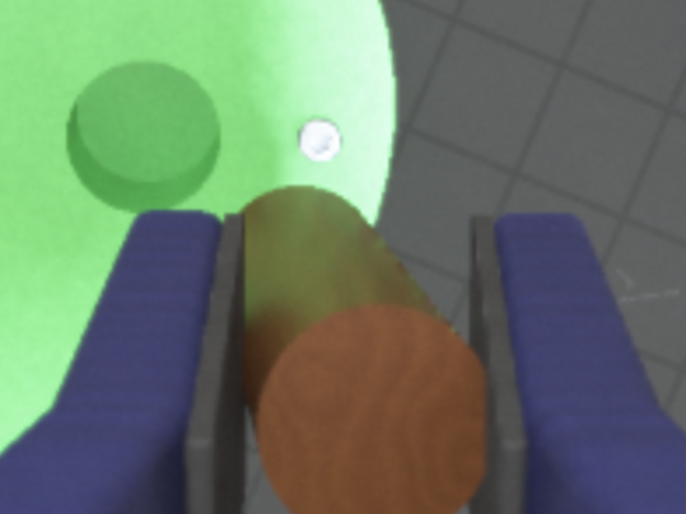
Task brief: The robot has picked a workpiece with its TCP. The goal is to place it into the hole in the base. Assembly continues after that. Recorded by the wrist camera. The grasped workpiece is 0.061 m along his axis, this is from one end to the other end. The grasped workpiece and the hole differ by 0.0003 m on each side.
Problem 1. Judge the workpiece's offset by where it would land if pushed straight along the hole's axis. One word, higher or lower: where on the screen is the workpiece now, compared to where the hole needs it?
lower

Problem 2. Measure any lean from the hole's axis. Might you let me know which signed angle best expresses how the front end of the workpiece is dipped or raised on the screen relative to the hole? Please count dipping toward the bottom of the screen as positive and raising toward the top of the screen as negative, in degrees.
+4°

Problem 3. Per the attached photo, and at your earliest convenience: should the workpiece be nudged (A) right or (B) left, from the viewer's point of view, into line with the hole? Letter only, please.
B

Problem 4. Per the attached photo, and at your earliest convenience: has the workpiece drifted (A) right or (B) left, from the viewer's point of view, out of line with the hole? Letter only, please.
A

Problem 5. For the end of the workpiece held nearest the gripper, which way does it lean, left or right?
right

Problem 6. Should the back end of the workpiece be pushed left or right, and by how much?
Left, 3°

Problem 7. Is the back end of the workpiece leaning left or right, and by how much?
Right, 3°
